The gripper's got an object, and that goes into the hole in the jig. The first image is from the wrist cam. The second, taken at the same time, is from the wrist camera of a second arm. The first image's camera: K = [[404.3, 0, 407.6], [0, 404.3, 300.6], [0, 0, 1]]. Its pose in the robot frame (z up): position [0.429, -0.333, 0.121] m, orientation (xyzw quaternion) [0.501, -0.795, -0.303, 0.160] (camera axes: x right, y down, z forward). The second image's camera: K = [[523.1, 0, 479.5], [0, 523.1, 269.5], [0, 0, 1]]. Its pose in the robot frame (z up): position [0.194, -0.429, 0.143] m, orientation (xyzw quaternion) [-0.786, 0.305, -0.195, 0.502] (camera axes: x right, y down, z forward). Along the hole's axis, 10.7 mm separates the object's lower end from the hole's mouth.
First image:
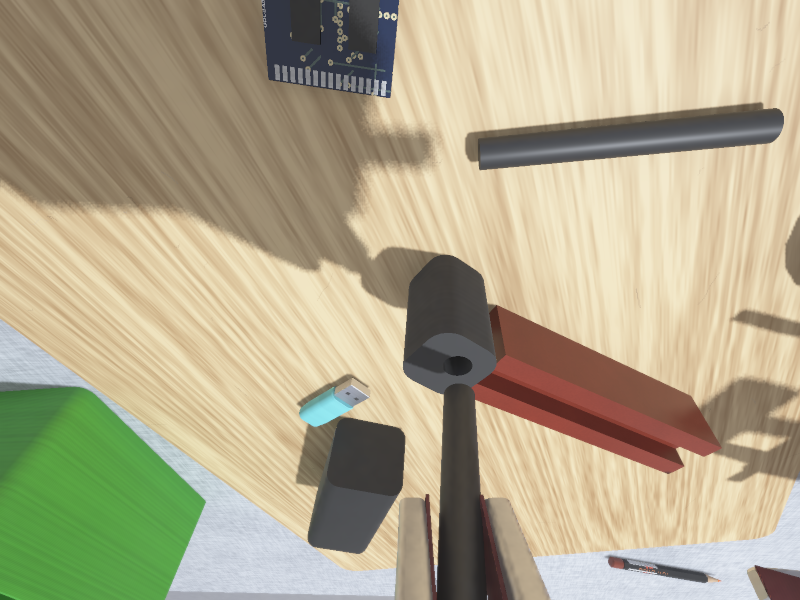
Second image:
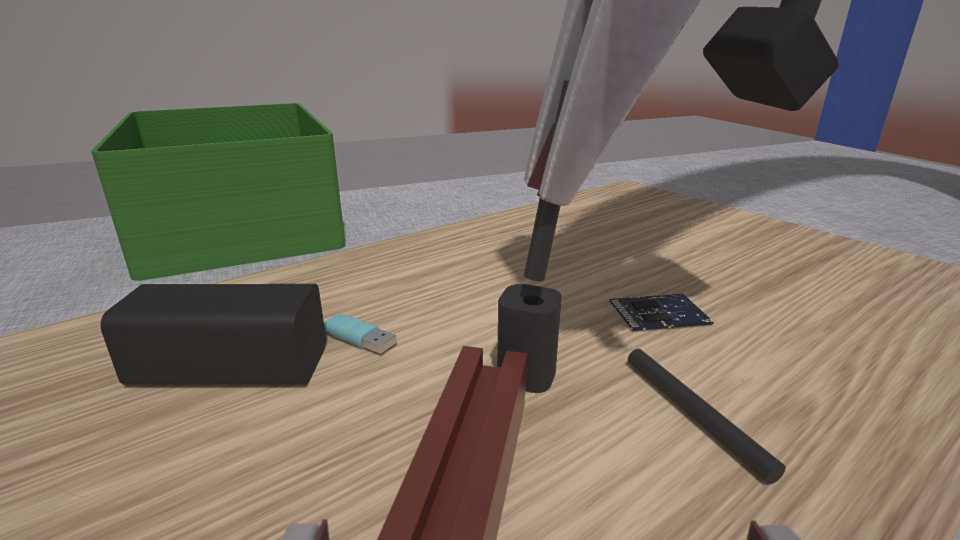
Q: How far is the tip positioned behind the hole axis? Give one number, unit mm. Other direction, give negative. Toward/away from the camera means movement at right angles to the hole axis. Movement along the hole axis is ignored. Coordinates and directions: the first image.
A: 0.0

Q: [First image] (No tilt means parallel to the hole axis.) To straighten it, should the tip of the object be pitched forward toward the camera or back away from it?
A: The tip should be pitched forward toward the camera.

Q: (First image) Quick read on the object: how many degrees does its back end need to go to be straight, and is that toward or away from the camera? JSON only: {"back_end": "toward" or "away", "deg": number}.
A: {"back_end": "away", "deg": 11}

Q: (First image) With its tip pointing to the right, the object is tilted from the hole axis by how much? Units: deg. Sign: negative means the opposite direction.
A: 2
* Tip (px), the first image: (459, 395)
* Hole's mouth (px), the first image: (457, 366)
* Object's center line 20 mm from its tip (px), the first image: (459, 453)
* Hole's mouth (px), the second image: (532, 300)
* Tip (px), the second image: (534, 277)
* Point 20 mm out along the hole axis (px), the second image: (535, 256)
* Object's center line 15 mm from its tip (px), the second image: (541, 242)
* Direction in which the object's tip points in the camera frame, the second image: [-0.16, 0.93, 0.32]
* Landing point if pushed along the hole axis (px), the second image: (532, 300)
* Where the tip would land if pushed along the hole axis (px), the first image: (457, 366)

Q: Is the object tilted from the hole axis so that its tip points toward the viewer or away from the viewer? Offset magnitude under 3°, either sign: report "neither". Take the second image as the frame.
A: Toward

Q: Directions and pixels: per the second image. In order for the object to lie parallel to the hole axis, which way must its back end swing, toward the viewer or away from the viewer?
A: Toward
